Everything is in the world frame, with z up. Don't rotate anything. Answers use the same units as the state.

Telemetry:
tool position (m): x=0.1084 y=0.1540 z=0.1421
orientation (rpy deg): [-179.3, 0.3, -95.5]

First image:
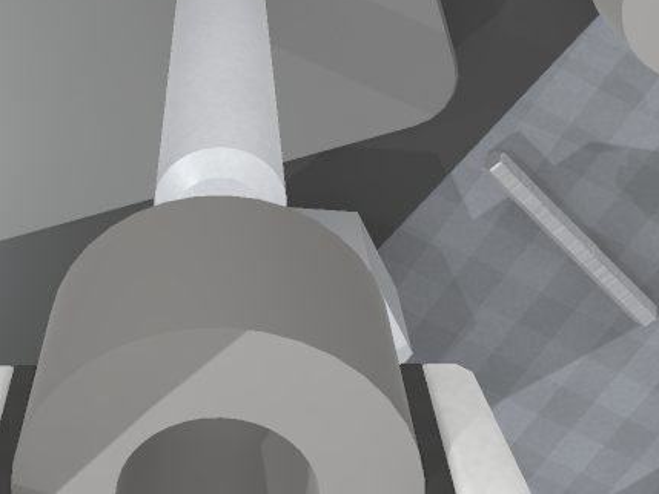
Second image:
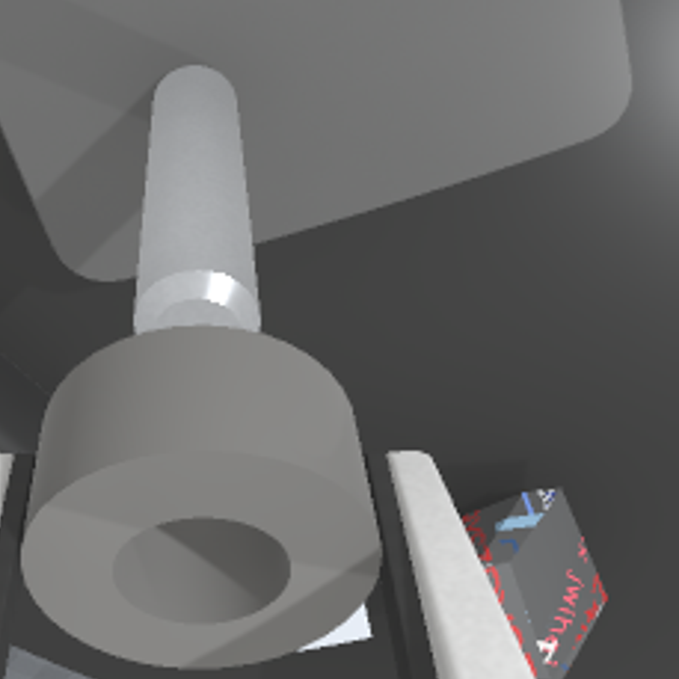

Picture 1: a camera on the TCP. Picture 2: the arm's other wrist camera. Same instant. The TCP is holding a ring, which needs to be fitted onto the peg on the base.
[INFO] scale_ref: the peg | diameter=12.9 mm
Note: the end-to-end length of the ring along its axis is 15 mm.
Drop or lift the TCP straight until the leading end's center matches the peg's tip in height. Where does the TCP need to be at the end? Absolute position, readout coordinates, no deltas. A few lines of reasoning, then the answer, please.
Now at x=0.1084 y=0.1540 z=0.1421
Move by x=0.0000 y=0.0000 z=-0.0163
x: 0.1084 + 0.0000 = 0.1084
y: 0.1540 + 0.0000 = 0.1540
z: 0.1421 - 0.0163 = 0.1258
=> x=0.1084 y=0.1540 z=0.1258

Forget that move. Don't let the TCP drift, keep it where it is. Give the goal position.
x=0.1084 y=0.1540 z=0.1421
